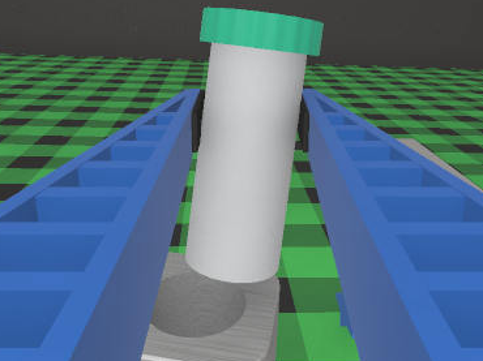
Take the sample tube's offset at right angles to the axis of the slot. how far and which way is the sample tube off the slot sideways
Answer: 9 mm right

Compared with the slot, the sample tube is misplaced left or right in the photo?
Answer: Right

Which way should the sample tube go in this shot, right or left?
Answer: It should go left.

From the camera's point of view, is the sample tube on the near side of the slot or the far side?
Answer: The far side.

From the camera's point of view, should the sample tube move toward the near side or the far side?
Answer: Toward the near side.

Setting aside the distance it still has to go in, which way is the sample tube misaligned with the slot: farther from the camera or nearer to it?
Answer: Farther

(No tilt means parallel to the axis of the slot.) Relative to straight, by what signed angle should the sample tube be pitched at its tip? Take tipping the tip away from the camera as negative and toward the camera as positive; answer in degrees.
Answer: -7°

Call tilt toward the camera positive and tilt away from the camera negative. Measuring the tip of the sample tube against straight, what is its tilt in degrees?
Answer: +7°

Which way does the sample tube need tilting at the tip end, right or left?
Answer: Right

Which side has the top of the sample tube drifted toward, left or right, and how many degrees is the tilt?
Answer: Right, 5°

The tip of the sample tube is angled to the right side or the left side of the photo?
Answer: It is angled to the left side.
